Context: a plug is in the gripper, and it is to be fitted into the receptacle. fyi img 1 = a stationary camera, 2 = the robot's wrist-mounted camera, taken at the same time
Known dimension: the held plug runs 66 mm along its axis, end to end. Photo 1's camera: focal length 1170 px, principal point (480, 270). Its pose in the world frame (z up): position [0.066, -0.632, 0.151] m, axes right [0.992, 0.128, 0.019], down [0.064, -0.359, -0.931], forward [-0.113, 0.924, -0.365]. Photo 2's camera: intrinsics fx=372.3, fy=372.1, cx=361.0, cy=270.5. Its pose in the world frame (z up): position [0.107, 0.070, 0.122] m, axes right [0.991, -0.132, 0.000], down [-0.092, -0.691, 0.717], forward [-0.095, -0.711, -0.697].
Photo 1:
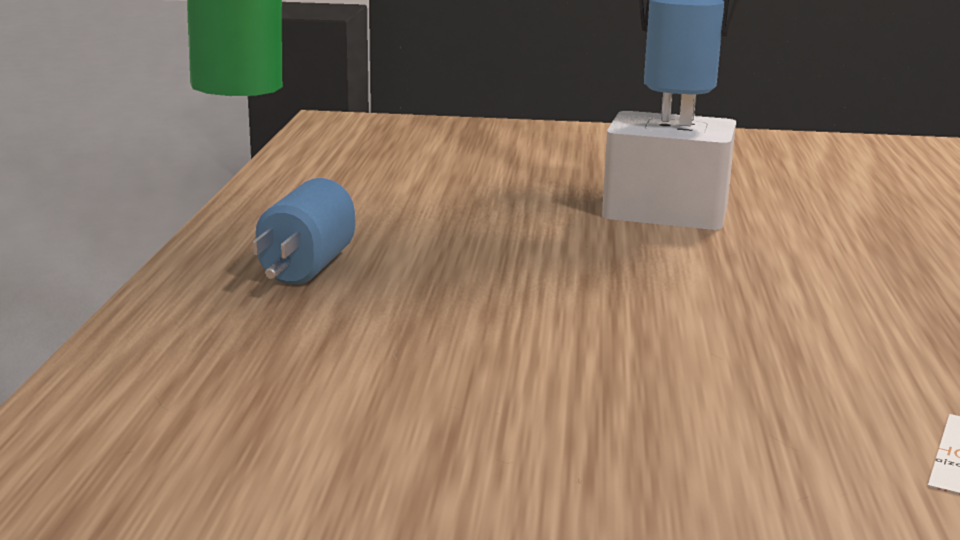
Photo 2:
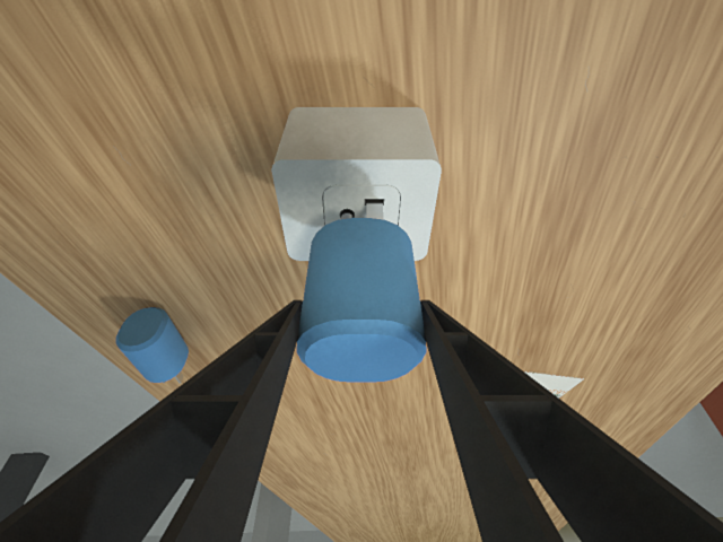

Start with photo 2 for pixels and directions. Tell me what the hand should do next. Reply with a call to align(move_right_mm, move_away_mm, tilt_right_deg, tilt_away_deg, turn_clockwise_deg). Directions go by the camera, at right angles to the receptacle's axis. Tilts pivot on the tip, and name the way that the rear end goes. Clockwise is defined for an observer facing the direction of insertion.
align(0.0, 0.2, 0, 0, 0)
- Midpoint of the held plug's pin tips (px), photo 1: (676, 122)
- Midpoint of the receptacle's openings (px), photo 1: (676, 125)
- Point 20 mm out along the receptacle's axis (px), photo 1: (679, 88)
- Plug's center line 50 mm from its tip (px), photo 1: (684, 26)
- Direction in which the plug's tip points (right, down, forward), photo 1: [-0.02, 0.93, 0.36]
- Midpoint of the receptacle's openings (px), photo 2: (361, 214)
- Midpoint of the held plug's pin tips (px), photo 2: (361, 217)
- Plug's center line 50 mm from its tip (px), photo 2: (361, 315)
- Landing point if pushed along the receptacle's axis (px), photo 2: (361, 214)
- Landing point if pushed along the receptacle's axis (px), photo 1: (676, 125)
